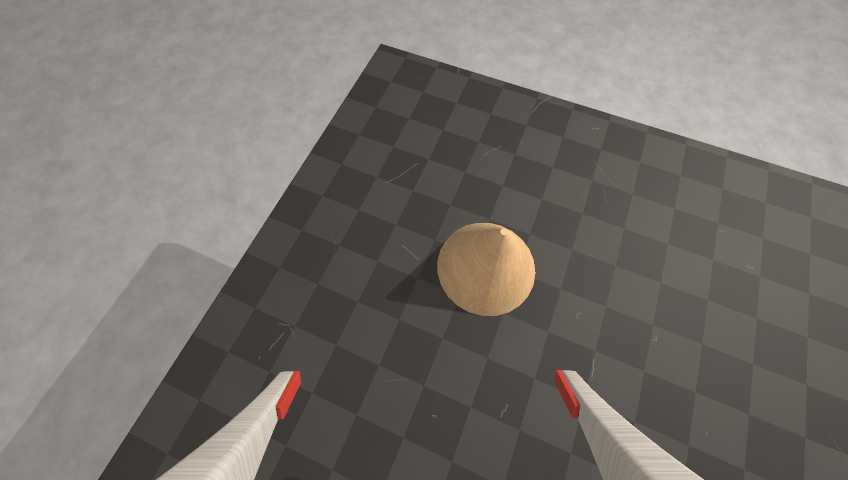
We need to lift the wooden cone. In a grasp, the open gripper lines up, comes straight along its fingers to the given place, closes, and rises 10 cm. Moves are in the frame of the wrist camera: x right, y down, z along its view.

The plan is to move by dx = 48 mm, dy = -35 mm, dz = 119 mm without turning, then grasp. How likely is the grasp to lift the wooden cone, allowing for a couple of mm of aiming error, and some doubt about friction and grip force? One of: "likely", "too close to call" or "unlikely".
too close to call
